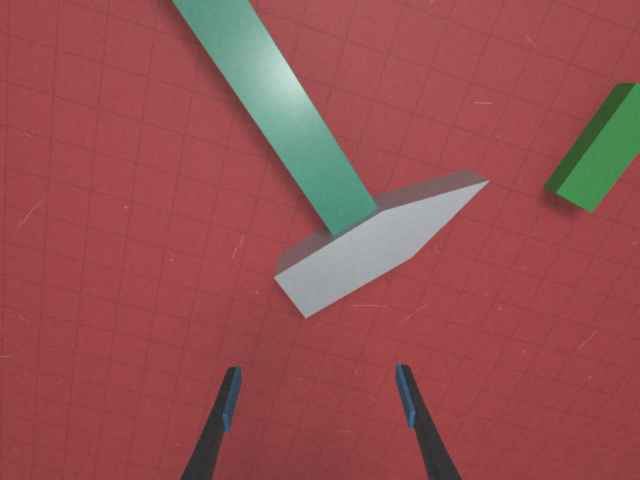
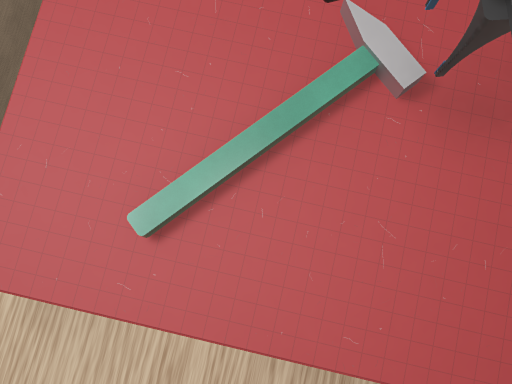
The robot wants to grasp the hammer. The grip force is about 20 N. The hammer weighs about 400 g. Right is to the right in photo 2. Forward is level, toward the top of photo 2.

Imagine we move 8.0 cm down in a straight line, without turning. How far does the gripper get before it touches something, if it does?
About 7.2 cm
